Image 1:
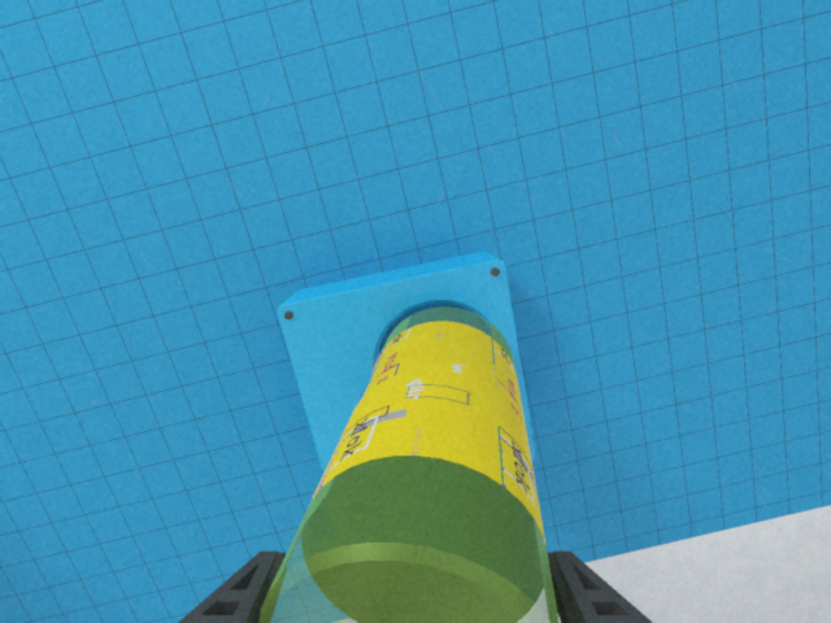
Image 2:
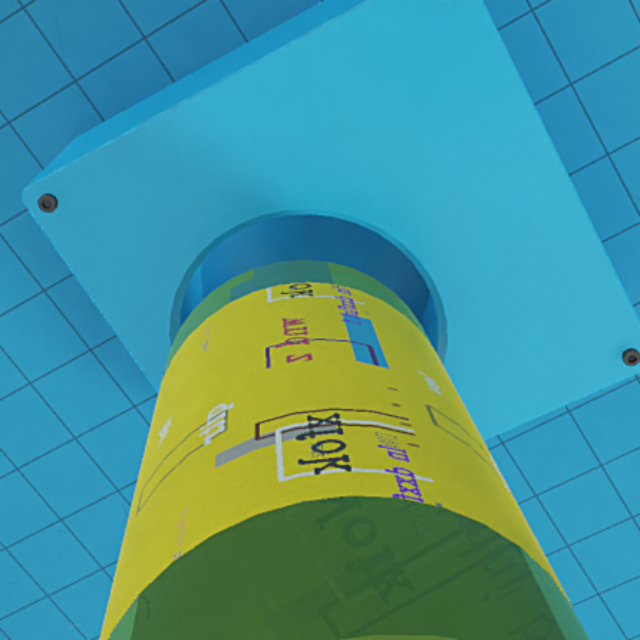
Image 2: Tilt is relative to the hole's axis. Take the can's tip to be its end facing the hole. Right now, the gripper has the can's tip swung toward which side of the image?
Left
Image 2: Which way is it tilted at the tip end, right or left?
left
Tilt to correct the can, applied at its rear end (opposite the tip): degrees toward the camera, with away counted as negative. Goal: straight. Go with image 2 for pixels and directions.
-9.7°
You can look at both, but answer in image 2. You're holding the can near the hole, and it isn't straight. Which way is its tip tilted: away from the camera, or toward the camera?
away
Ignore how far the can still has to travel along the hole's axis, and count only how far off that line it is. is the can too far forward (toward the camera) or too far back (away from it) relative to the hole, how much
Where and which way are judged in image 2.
too far back, 4.5 mm
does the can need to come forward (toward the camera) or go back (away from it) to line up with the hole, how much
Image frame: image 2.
forward, 4.5 mm
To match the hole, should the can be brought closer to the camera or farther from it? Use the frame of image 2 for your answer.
Closer
